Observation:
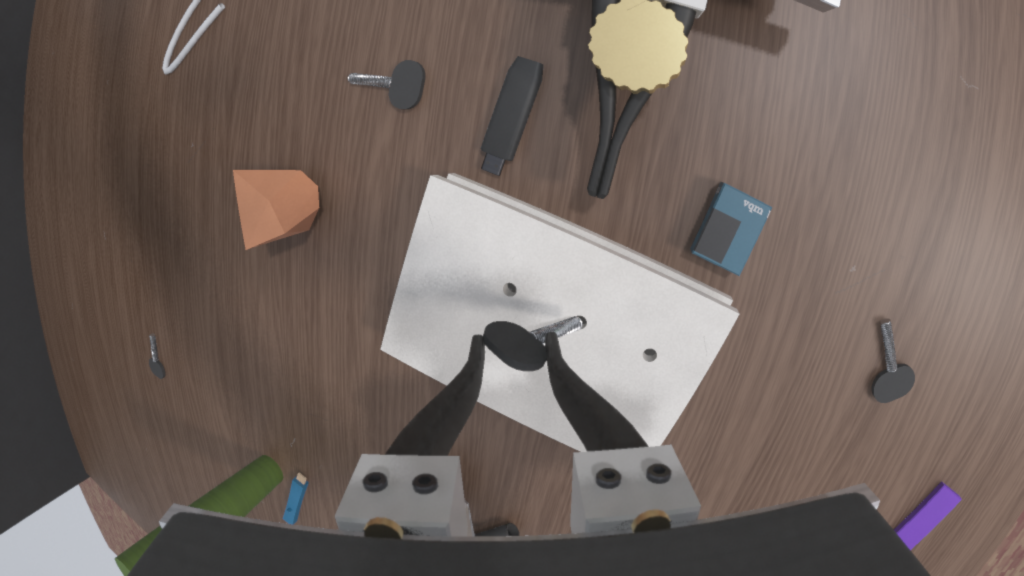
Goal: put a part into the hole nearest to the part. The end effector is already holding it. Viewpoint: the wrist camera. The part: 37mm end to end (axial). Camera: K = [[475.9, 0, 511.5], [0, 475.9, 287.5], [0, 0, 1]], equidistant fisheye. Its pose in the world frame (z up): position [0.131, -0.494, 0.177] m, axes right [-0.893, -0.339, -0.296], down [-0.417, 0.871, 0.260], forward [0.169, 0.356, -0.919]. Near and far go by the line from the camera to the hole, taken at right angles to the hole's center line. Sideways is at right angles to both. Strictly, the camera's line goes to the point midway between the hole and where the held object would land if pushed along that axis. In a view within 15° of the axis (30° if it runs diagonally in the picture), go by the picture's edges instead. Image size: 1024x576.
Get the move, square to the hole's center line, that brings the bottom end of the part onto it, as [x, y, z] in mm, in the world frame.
[-0.8, 2.2, 0.0]

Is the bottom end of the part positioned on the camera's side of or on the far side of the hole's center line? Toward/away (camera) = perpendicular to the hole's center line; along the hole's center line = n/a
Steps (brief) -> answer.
Tip at [576, 323], hole at [579, 322]
Gap along the axis ≈ 7.4 mm
Pushed straight in, it lands at [580, 316]
Its miss has a component of 5.8 px towards the camera
Scale that way ≈ 2.67 px/mm
Offset = 5.8 / 2.67 = 2.2 mm
Answer: Camera's side

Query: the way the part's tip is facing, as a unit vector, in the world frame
[-0.44, -0.14, -0.88]

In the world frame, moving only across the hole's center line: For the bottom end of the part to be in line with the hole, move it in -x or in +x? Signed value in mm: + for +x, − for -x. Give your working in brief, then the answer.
Move right ≈ 0.9 mm, along [-1.00, 0.04, 0.00]
Move away from the camera ≈ 2.2 mm, along [0.04, 1.00, 0.00]
x: 0.9 × -1.0 + 2.2 × 0.04 = -0.8 mm
Answer: -0.8
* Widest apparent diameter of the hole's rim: 15 px
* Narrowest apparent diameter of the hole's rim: 14 px
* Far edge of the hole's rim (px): [576, 328]
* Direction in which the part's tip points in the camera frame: [0.71, -0.17, 0.69]
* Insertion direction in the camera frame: [0.30, -0.26, 0.92]
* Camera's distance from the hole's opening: 16.7 cm
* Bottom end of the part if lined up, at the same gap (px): [576, 329]
